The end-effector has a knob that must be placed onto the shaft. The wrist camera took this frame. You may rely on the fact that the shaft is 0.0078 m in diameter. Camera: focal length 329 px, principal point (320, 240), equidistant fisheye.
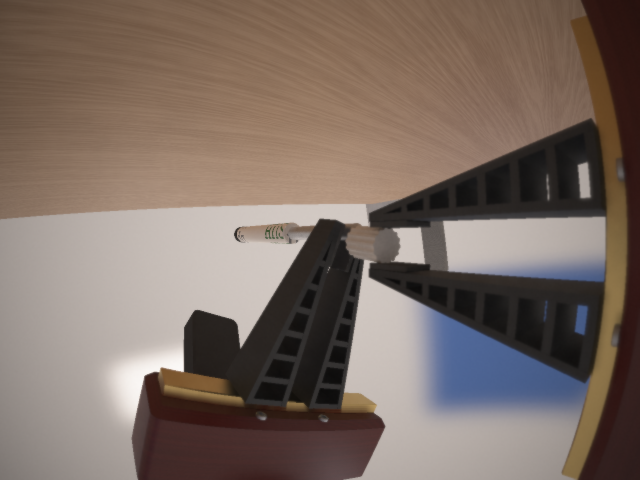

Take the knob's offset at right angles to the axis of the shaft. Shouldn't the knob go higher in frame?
Yes
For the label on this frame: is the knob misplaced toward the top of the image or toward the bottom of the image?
Bottom
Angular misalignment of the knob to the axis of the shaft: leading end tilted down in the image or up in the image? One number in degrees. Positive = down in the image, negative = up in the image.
-4
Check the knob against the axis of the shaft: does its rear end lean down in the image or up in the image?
down
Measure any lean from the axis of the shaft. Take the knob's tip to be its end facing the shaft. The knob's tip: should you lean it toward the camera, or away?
toward
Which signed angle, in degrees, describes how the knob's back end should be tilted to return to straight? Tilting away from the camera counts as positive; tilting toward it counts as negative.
+4°
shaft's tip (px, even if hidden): (359, 231)
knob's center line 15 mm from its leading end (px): (380, 244)
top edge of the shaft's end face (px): (359, 226)
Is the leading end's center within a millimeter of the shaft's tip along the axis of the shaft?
yes
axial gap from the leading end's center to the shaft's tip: 1 mm
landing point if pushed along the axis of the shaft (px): (357, 241)
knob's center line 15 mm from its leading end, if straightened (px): (382, 242)
